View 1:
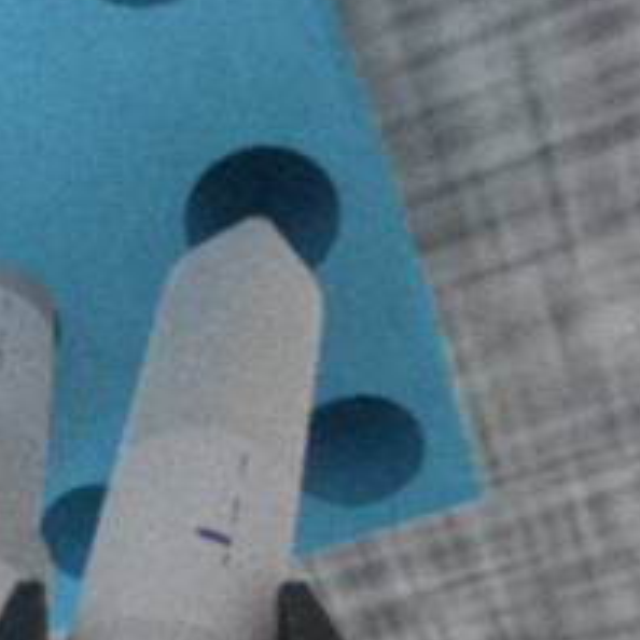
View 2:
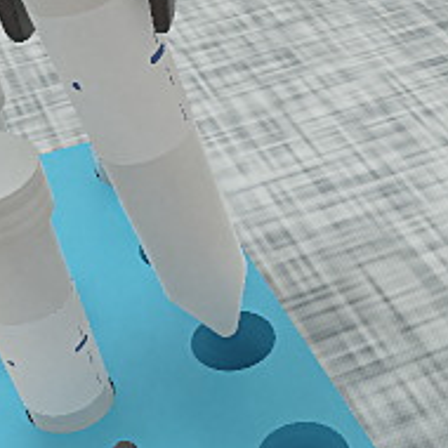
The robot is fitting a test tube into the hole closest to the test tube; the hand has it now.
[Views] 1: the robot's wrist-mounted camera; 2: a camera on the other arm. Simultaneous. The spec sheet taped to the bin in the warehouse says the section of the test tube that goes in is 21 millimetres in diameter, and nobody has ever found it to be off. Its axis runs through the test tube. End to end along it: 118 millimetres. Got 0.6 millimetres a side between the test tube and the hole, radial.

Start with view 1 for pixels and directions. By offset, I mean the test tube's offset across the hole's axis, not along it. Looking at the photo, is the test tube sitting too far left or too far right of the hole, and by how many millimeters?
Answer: Too far left, 1 mm

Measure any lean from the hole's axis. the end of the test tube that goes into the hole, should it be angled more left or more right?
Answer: left
